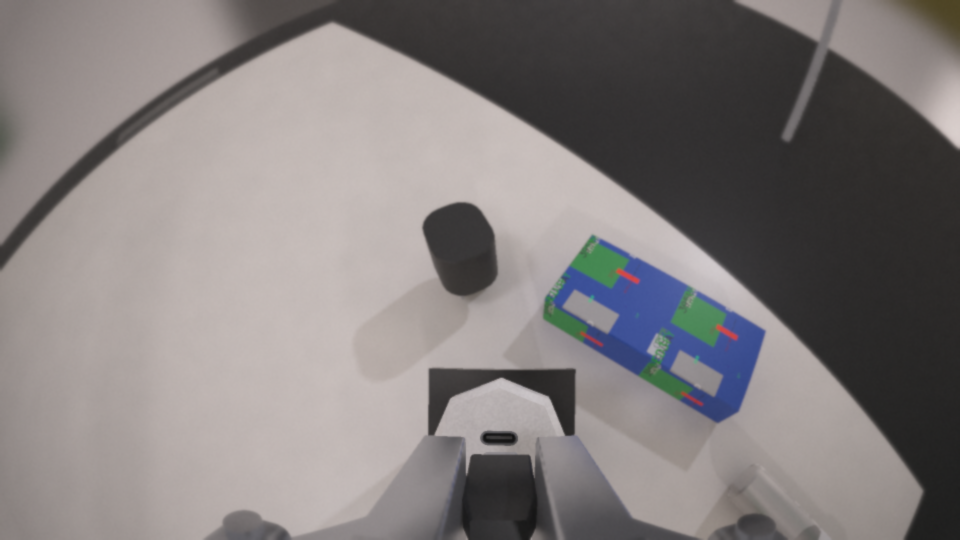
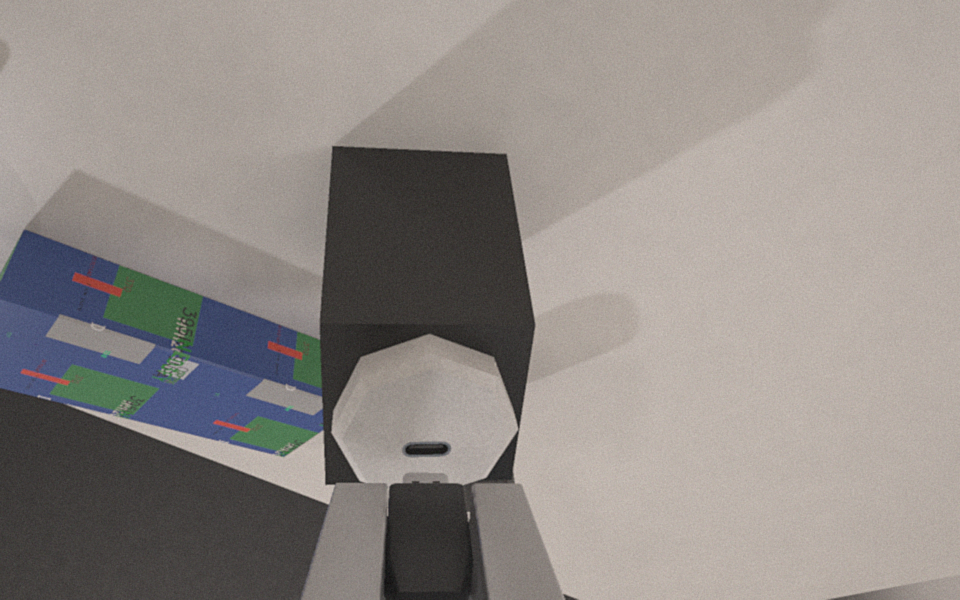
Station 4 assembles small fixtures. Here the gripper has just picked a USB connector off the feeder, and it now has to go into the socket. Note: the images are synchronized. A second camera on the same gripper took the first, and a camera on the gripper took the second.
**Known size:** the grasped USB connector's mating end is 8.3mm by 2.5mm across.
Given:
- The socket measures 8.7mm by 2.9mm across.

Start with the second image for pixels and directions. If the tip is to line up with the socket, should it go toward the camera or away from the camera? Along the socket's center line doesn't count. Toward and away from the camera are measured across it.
Away

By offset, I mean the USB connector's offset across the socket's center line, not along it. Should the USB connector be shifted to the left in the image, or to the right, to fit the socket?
It should be shifted to the right.

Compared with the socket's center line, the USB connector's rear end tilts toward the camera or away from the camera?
Toward

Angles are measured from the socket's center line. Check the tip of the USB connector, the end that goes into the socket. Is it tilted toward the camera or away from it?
Away from it
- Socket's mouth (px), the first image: [499, 438]
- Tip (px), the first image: [500, 456]
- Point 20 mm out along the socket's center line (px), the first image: [493, 459]
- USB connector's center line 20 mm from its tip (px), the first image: [499, 500]
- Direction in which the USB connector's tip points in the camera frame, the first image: [0.06, 0.03, 1.00]
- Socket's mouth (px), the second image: [426, 449]
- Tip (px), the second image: [425, 477]
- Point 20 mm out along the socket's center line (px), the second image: [434, 529]
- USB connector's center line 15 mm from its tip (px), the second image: [427, 532]
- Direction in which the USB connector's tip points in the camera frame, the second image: [-0.08, -0.34, 0.94]
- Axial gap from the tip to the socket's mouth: 9.8 mm
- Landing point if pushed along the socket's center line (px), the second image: [422, 441]
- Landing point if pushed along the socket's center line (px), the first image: [502, 446]
